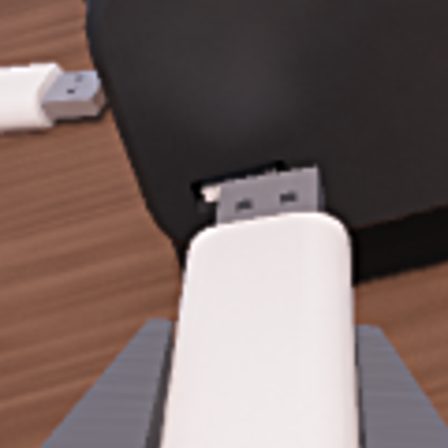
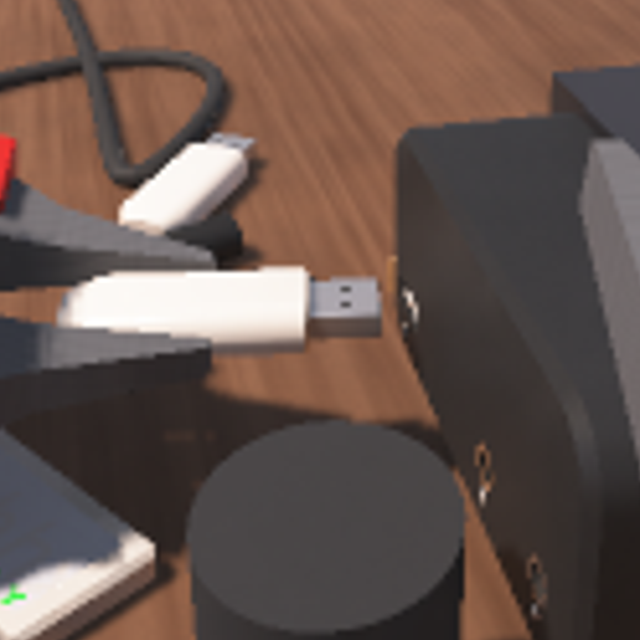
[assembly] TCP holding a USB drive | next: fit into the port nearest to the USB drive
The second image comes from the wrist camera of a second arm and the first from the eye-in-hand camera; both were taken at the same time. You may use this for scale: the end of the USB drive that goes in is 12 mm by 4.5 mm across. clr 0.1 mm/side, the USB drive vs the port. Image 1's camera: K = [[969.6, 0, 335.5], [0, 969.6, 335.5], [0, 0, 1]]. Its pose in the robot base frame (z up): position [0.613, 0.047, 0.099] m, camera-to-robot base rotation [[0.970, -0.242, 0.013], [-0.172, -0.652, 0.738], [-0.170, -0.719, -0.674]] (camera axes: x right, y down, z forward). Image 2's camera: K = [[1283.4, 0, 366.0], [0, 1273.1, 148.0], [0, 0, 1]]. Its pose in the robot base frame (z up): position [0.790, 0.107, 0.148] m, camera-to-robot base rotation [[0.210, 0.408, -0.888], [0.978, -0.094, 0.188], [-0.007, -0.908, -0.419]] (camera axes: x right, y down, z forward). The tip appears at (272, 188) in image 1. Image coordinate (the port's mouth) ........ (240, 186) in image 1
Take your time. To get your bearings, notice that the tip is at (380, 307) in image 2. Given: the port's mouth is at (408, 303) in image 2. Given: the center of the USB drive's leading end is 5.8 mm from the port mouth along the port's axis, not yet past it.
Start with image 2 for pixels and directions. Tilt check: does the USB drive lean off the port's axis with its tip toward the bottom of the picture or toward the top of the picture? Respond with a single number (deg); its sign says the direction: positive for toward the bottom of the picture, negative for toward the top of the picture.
5

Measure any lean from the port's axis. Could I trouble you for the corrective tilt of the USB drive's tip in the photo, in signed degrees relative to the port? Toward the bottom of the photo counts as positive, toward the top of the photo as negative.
-5°

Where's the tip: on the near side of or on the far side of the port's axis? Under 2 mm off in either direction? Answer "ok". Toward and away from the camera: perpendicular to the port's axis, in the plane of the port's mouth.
Near side

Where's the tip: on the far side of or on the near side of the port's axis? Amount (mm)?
Near side, 5 mm

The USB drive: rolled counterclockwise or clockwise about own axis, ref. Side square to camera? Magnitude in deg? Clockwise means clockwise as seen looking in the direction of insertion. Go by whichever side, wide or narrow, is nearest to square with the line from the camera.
Can't tell exactly from this view: somewhere between 41 deg clockwise and 7 deg clockwise. I'd look again from closer, or from another side.

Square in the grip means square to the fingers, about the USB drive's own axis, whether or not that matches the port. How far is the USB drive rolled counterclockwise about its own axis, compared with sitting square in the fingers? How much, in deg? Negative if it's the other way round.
14

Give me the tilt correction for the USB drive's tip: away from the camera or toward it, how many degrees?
Away from the camera, 8°
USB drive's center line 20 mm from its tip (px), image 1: (266, 296)
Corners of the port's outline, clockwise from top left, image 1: (189, 182), (283, 159), (291, 190), (199, 213)
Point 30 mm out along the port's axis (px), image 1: (269, 340)
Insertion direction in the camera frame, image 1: [-0.17, -0.65, 0.74]
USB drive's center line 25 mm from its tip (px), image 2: (230, 312)
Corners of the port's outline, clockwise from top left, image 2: (399, 273), (417, 309), (416, 333), (399, 296)
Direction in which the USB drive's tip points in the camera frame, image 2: [1.00, -0.03, 0.05]
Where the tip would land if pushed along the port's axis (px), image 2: (413, 303)
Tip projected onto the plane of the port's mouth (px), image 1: (266, 163)
